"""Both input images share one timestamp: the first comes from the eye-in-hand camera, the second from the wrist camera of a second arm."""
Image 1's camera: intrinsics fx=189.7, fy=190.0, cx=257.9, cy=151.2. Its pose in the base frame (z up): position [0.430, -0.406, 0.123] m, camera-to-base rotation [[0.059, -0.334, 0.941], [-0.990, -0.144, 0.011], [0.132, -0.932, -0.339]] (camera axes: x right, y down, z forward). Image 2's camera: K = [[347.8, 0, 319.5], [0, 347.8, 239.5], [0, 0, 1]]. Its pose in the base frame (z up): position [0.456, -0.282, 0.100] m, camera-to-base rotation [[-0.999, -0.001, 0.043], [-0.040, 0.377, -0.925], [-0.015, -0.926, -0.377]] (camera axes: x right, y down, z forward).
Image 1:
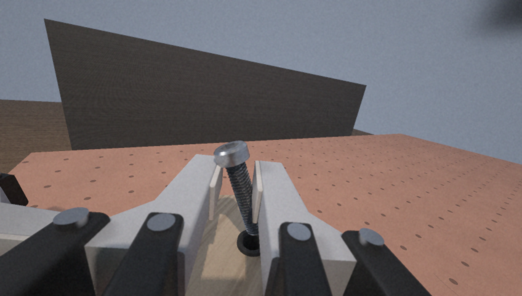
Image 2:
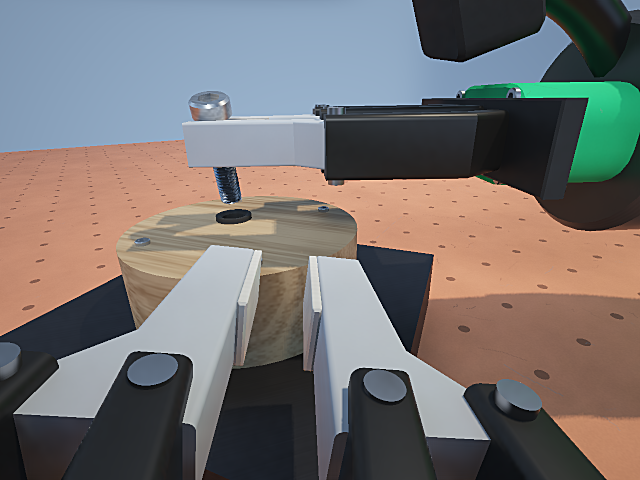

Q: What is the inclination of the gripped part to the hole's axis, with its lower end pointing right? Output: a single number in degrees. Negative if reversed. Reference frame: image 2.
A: +5

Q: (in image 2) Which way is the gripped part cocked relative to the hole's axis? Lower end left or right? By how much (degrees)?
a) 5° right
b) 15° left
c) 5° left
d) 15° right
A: a

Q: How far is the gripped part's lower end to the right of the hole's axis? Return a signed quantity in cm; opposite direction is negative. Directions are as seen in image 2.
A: -0.02
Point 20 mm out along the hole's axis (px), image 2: [227, 161]
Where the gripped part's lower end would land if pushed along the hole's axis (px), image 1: [253, 240]

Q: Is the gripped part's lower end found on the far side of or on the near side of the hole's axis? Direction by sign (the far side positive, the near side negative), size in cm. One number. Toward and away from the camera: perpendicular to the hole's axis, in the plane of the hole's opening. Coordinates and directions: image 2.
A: +0.07
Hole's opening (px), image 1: [252, 240]

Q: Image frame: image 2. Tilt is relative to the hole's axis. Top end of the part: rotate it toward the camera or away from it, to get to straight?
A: Away

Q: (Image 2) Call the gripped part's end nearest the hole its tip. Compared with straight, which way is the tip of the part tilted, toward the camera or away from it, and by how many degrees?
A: Away from the camera, 21°
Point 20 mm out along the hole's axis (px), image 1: [258, 201]
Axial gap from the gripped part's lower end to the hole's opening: 0.61 cm
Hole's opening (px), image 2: [233, 214]
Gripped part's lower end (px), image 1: [255, 228]
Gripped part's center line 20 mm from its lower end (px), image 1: [243, 189]
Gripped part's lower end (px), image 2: [231, 198]
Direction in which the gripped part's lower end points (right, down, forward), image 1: [0.24, 0.91, 0.33]
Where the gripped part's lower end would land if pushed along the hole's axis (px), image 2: [233, 213]

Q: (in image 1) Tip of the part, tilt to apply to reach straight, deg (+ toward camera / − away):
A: 2°

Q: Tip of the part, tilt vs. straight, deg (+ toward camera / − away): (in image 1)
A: -2°
